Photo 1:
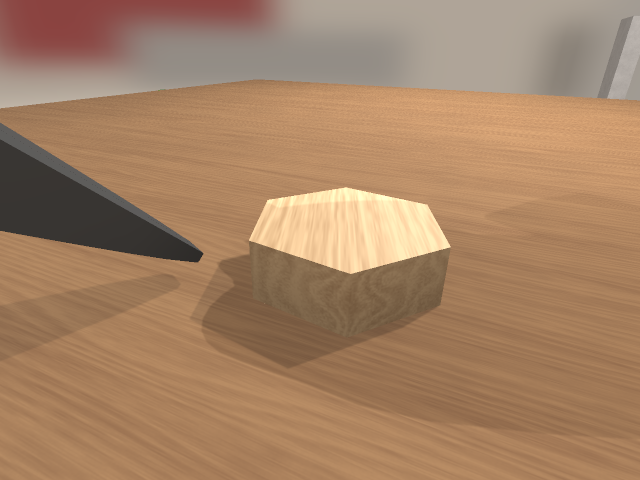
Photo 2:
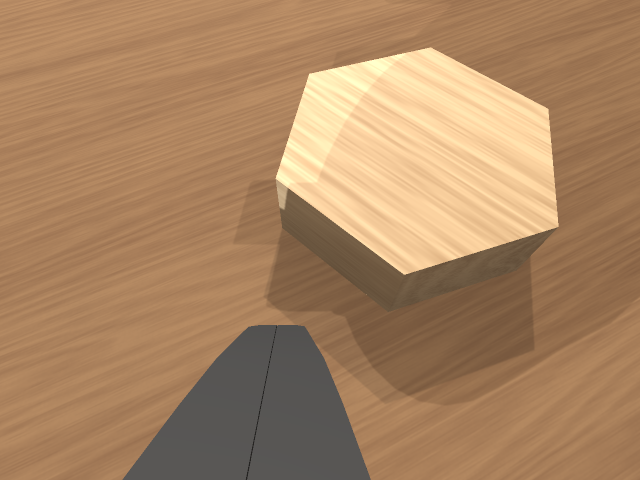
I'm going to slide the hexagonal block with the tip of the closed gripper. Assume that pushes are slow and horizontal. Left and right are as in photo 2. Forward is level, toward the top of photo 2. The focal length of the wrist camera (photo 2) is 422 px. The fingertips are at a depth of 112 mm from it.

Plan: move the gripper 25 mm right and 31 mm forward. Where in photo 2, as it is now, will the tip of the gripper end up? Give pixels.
(364, 230)

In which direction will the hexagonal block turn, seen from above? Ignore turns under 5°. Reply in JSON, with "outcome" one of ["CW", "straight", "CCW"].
{"outcome": "straight"}

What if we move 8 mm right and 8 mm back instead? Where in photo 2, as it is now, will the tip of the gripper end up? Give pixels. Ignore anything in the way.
(307, 361)
